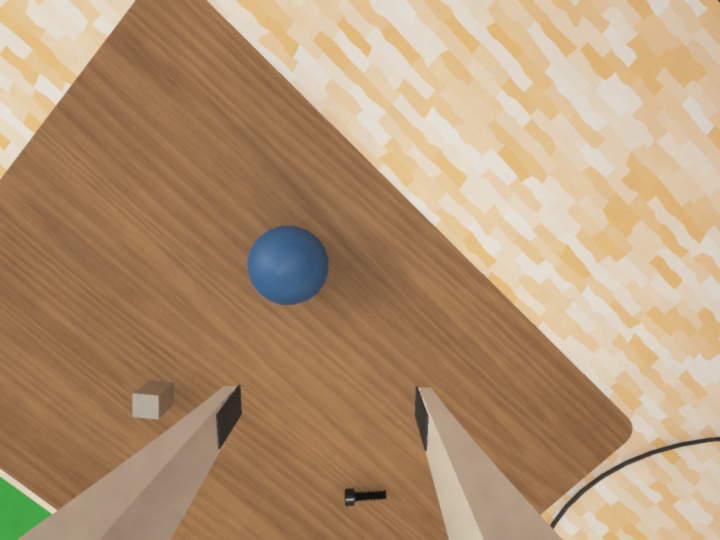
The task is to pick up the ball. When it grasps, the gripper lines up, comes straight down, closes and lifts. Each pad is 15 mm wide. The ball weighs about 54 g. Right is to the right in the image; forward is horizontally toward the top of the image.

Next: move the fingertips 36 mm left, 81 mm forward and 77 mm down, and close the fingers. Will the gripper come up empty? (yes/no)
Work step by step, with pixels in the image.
Open fingertips: (225, 224) and (345, 225)
Their height above the table: 31 mm
Way in: clear.
The fingers overlap it by 15 mm from their tips.
They meet a corner or a slope.
That's too steep for friction to hold.
Answer: yes
